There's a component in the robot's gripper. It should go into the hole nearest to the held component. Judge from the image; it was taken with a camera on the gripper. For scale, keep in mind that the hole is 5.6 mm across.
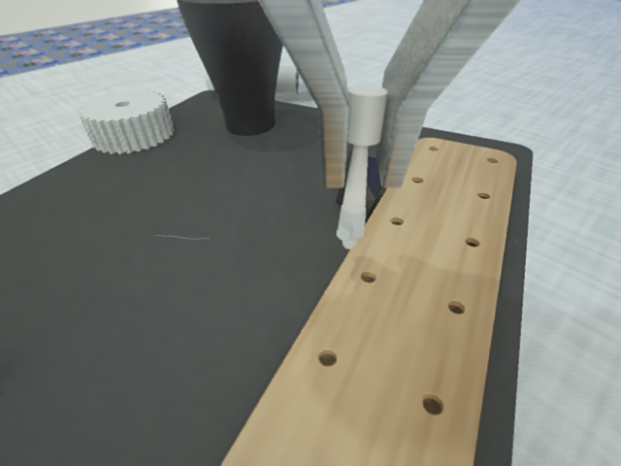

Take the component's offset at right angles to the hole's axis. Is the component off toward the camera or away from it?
away
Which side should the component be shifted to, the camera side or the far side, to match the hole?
The camera side, 2 mm.
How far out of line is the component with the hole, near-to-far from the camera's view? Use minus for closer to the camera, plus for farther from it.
+2 mm
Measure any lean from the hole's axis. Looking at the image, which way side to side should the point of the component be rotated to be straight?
Right
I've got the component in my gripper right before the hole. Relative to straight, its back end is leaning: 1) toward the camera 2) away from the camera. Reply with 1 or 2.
2
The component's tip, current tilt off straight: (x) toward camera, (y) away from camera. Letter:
x
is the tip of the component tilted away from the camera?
no
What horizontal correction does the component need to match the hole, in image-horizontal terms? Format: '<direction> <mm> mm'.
right 8 mm
